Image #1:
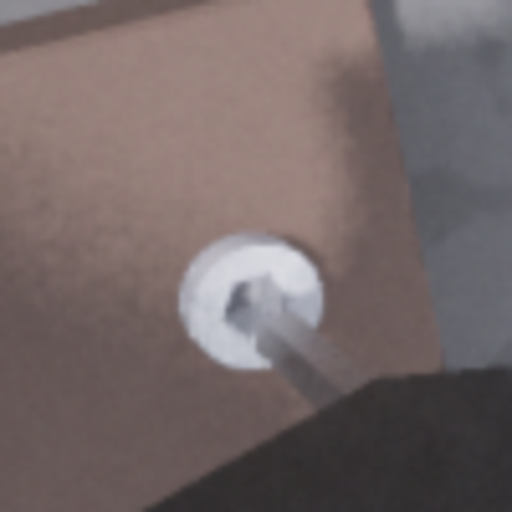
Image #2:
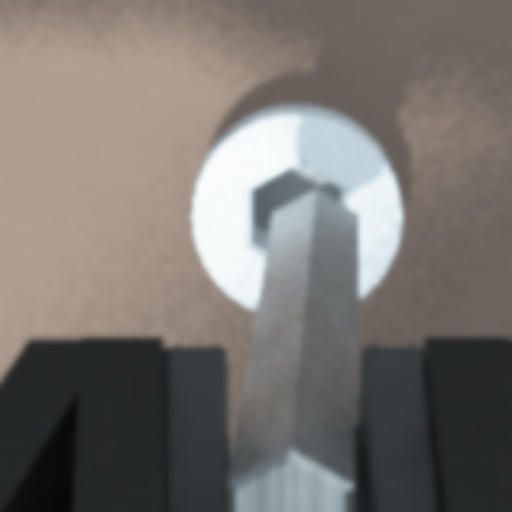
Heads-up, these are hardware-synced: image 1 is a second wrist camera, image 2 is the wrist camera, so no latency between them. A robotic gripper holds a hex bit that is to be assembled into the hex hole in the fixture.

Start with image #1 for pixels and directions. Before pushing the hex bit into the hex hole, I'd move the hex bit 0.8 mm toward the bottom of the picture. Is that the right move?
No. That move goes the wrong way. Swing the hex bit's back end 2° toward the bottom of the picture, pivoting on its leading end. Move the hex bit 0.8 mm toward the top of the picture. Then push it straight in.
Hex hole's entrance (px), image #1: (258, 307)
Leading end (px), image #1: (282, 337)
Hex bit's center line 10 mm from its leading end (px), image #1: (332, 382)
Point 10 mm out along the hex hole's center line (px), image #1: (308, 354)
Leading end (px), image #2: (316, 237)
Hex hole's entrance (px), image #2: (297, 217)
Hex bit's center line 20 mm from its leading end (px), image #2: (306, 348)
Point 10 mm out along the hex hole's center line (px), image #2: (300, 261)
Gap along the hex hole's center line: 4.6 mm
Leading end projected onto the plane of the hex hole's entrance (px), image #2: (314, 218)
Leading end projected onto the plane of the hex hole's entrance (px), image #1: (260, 316)

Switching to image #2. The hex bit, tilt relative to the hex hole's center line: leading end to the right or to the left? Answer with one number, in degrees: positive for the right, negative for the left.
+2

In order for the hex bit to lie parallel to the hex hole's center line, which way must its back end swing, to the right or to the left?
Right
